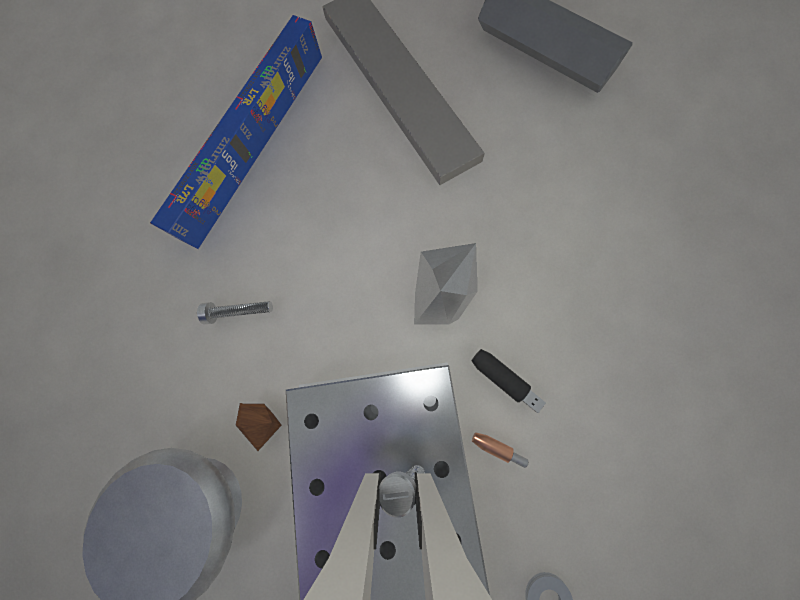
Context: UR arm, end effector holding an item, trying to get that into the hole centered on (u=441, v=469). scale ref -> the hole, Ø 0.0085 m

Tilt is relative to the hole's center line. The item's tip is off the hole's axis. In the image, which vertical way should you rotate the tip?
Up

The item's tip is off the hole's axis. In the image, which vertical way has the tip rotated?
Down

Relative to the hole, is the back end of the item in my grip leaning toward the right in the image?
No

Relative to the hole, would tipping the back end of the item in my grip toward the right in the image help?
Yes

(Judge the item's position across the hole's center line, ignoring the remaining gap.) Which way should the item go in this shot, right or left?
It should go right.

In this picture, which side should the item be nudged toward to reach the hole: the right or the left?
It should be nudged toward the right.

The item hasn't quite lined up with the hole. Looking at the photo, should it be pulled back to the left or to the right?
It should be pulled back to the right.

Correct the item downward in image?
No

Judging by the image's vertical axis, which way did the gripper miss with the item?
Down
